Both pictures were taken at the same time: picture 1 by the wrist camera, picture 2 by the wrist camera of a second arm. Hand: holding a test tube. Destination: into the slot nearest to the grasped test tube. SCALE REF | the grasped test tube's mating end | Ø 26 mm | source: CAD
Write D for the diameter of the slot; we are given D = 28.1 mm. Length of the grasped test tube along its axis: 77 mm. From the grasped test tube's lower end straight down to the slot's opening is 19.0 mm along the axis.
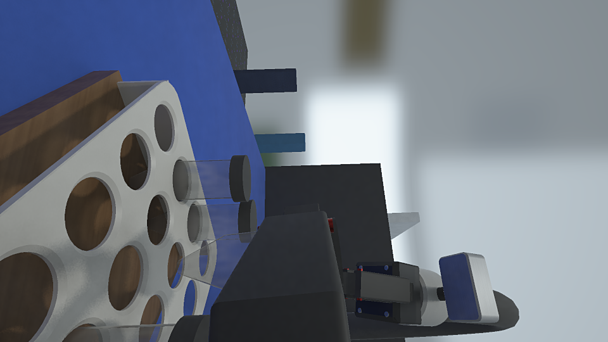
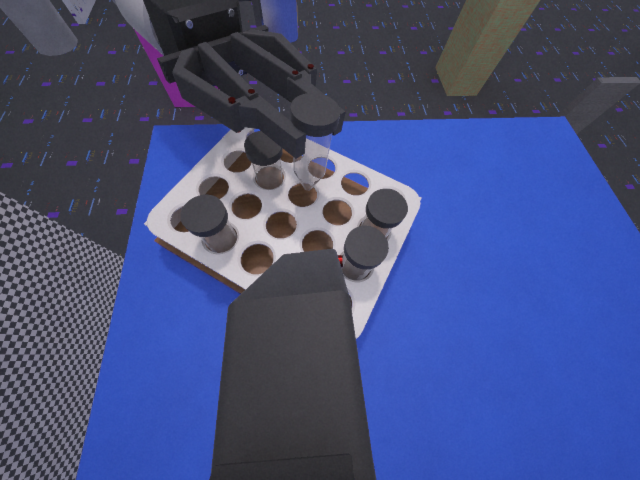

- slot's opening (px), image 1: (130, 276)
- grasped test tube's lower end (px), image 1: (179, 267)
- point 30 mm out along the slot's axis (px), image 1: (196, 274)
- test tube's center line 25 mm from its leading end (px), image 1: (230, 261)
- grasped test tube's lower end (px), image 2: (307, 187)
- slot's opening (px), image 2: (302, 193)
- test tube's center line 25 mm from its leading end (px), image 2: (309, 167)
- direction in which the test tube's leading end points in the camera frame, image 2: [-0.11, 0.46, 0.88]
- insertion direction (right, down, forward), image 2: [-0.06, 0.40, 0.91]
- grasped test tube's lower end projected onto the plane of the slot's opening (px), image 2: (307, 199)
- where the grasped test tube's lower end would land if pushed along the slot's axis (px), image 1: (140, 268)

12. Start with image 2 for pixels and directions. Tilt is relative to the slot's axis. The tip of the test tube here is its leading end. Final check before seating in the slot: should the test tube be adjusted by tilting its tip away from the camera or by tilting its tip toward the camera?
It should be adjusted by tilting its tip 4.1° away from the camera.

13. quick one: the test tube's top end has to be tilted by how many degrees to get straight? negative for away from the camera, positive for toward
+4.1°

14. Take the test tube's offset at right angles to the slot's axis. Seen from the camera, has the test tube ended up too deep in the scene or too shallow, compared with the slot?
Too shallow

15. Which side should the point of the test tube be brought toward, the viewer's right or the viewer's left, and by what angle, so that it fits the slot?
The viewer's right, 3.0°
